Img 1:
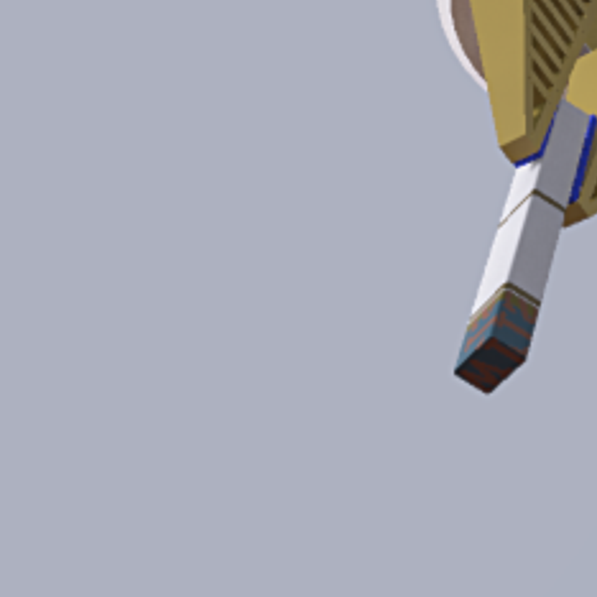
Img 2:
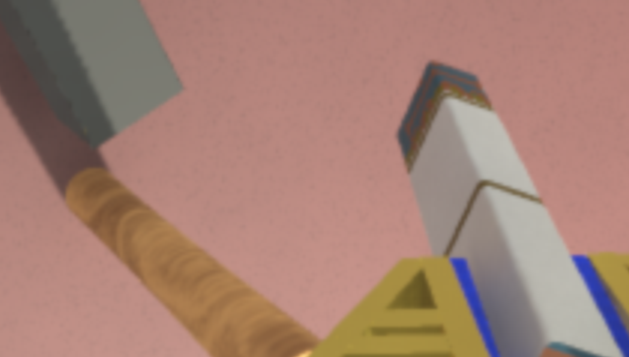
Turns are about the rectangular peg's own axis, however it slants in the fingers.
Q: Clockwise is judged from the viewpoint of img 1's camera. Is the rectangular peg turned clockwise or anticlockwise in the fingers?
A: anticlockwise
